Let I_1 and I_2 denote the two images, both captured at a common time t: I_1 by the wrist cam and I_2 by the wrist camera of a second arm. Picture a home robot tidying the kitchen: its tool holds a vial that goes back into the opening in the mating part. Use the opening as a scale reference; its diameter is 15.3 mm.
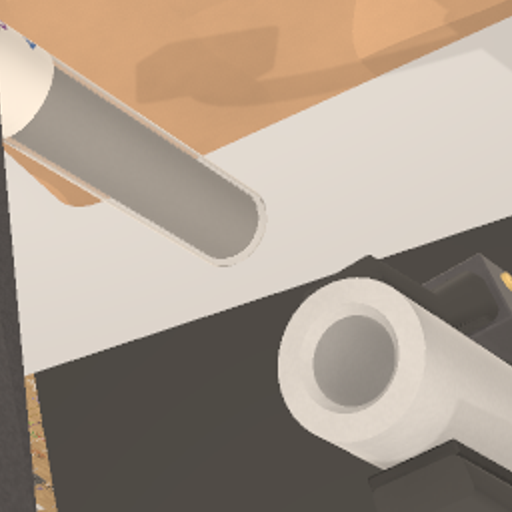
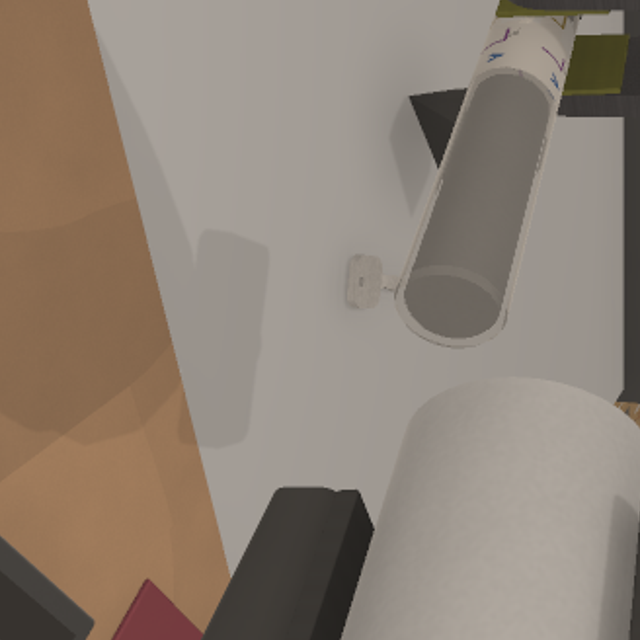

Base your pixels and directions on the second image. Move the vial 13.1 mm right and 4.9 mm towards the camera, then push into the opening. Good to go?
Yes. It's already straight, so go ahead.
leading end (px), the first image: (234, 228)
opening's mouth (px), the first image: (347, 356)
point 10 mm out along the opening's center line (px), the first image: (310, 335)
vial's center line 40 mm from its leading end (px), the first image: (60, 118)
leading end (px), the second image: (449, 312)
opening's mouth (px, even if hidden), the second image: (530, 462)
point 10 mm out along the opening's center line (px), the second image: (543, 394)
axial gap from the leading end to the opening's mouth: 24.6 mm
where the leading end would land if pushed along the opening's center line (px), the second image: (403, 465)
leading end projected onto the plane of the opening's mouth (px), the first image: (323, 284)
